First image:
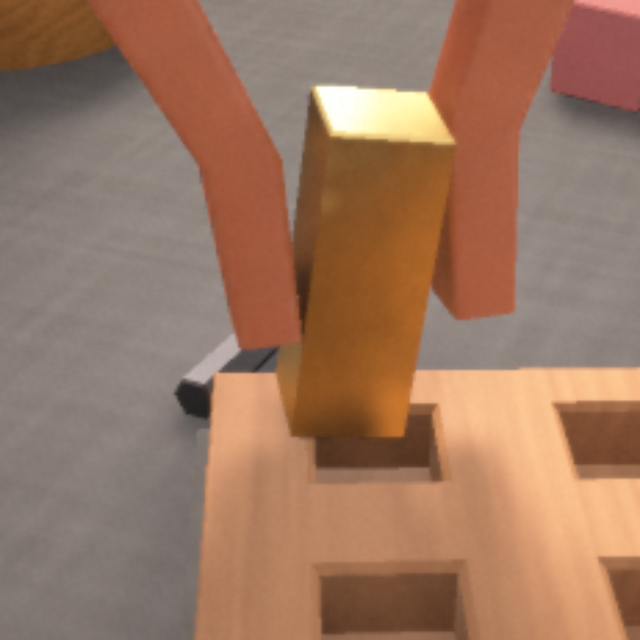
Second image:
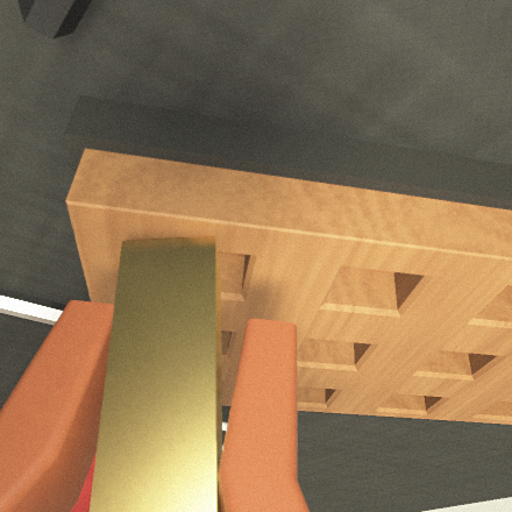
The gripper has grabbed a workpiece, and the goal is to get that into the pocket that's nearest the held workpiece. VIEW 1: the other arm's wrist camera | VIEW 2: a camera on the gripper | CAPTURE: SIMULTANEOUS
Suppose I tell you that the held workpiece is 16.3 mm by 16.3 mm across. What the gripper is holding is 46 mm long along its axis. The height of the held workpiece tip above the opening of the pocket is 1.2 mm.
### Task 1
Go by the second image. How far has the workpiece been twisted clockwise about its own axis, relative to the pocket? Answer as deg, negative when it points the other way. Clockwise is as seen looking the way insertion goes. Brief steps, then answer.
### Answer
Across its leading end, its midline runs from [134, 261] to [215, 257]
Matched to the pocket, that would run from [133, 258] to [215, 259]
So it's rolled about 8° anticlockwise
So: -8

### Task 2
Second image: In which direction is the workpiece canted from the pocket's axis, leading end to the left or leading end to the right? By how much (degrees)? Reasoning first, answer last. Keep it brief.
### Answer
Leading end at [175, 259]
30 mm back along its center line: [167, 423]
If it were straight, that would be at [143, 423]
The difference has a component of 23.3 px to the right
At about 6.54 px/mm, that's 23.3 / 6.54 = 3.6 mm
Its tail end leans asin(3.6 / 30) = 7° that way, so its leading end points to the left
So: 7° left

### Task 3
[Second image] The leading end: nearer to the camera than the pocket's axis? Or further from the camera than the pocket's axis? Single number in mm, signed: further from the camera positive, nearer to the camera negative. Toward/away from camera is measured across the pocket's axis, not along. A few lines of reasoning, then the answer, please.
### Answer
The second image: leading end at [175, 259], pocket at [202, 275]
The first image: leading end at [337, 408], pocket at [376, 441]
Let g be the gap along the axis, d the offset away from the second image's camera, and s the offset to the right in the second image
s ≈ -5.7 mm
In the second image it looks -2.3 mm out along the axis: 0.88 g + 0.48 d + 0.01 s = -2.3
In the first image it looks 4.8 mm out along the axis: 0.83 g - 0.56 d + 0.01 s = 4.8
Solving: g = 1.2 mm, d = -6.9 mm
So: -6.9
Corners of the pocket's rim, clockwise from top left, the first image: [313, 409], [432, 407], [443, 477], [315, 479]
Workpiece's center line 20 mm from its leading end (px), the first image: [355, 287]
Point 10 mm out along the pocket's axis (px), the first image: [377, 382]
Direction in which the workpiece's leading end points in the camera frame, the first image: [-0.15, 0.85, 0.51]
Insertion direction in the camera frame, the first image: [-0.03, 0.85, 0.52]
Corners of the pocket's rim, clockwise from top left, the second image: [157, 247], [250, 258], [240, 298], [158, 290]
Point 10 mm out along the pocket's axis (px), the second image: [195, 320]
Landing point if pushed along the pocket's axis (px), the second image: [176, 253]
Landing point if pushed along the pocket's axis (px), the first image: [337, 414]
